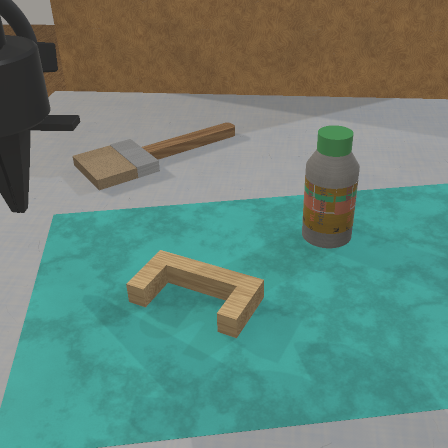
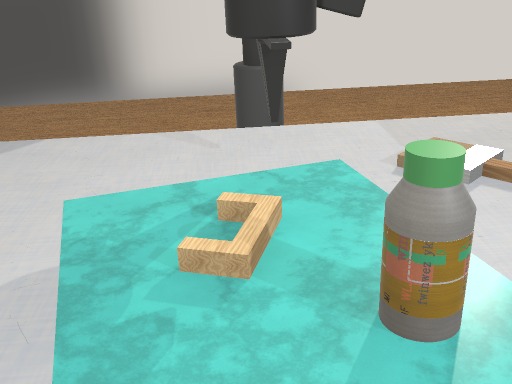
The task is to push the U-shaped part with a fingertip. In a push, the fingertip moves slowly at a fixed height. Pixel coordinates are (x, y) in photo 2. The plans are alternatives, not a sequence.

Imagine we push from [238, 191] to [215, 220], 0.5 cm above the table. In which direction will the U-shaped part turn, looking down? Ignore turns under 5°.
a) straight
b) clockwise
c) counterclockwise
c

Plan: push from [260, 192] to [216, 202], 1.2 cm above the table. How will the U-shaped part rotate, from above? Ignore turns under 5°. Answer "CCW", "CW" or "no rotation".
CCW

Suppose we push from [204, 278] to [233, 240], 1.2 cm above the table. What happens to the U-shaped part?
It slides along with almost no turn.

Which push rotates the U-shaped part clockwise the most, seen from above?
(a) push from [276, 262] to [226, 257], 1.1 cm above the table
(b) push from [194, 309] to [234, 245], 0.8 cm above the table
(a)

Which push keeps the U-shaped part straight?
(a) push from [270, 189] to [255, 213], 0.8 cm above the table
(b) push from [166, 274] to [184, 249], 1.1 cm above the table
(a)

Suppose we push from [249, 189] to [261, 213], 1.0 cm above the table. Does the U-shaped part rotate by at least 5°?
Yes.

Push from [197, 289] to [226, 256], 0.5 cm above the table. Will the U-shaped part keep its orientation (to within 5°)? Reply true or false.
true

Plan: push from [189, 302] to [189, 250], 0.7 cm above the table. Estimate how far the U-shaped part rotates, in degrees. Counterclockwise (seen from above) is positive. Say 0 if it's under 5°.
-18

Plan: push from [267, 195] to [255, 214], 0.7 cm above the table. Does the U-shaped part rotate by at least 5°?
No.
